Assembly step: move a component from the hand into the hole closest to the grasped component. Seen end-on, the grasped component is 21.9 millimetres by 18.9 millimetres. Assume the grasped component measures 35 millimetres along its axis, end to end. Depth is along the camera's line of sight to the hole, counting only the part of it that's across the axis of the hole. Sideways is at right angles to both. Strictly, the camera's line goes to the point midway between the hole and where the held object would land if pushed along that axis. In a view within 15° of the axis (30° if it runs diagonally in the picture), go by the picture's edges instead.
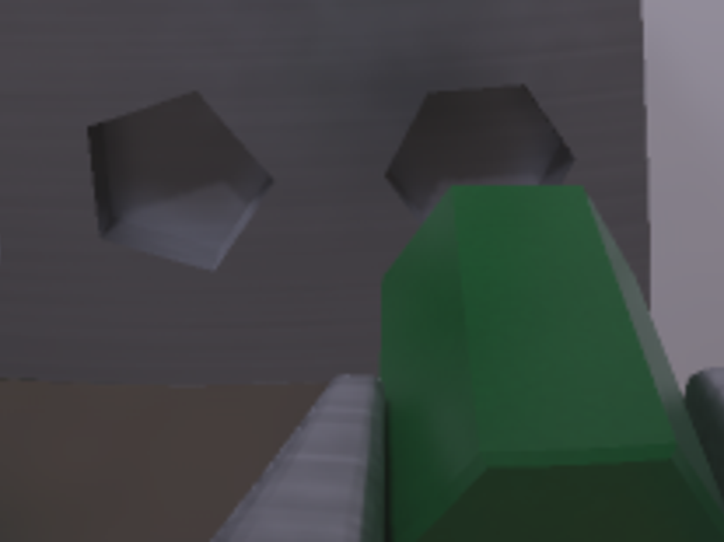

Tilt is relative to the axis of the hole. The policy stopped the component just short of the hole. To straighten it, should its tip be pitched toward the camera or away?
Its tip should be pitched away from the camera.
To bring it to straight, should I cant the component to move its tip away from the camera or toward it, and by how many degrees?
Tip away from the camera, 7°
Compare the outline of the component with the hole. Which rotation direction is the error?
Clockwise
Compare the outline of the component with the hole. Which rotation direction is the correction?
Counterclockwise
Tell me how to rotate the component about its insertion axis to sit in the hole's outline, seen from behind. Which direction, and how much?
Counterclockwise, 5 degrees
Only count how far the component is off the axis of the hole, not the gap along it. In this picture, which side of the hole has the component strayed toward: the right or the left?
It has strayed toward the left.
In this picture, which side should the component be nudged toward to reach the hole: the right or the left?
It should be nudged toward the right.
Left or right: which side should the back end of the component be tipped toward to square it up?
Right
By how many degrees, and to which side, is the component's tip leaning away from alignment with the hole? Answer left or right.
7 degrees, right
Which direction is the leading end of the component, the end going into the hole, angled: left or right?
right
